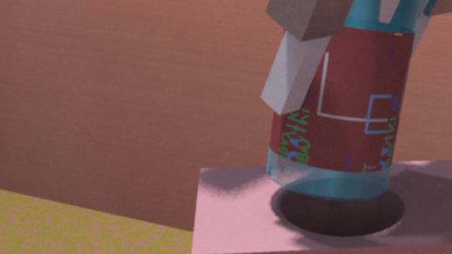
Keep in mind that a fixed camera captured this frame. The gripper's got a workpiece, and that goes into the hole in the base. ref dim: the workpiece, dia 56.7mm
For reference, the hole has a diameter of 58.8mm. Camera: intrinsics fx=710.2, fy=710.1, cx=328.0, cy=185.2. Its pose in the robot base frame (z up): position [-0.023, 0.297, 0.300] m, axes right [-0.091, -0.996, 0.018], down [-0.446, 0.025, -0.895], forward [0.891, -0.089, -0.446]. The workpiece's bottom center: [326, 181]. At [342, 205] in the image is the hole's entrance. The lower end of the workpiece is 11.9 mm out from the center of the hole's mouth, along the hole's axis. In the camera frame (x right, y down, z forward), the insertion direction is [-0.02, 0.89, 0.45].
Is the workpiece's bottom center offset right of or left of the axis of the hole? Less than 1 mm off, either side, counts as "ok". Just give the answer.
Left
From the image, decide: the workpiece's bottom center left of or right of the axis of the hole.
Left
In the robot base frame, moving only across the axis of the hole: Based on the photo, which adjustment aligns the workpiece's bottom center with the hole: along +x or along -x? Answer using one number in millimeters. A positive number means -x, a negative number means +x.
1.8
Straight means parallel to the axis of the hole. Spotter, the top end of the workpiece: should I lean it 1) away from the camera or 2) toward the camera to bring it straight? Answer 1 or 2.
2
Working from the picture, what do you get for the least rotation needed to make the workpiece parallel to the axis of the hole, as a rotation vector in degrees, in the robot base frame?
[-8, -8, 0]
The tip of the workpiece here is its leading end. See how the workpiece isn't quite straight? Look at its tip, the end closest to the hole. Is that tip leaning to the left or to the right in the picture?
Left
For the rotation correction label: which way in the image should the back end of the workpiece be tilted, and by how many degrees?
Left, 7°
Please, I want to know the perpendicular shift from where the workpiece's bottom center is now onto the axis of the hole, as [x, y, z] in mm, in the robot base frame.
[-1.8, -7.5, 0.0]
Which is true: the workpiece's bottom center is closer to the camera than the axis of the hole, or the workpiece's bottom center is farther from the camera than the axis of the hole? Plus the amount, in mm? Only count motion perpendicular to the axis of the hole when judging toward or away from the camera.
0.9 mm farther
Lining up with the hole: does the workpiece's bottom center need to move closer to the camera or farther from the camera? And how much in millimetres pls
0.9 mm closer
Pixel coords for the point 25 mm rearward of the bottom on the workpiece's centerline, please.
[334, 129]
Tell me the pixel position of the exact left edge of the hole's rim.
[280, 203]
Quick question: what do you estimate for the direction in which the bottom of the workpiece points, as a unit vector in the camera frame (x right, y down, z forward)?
[-0.15, 0.94, 0.30]
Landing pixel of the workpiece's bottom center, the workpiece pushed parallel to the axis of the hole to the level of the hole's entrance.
[326, 203]
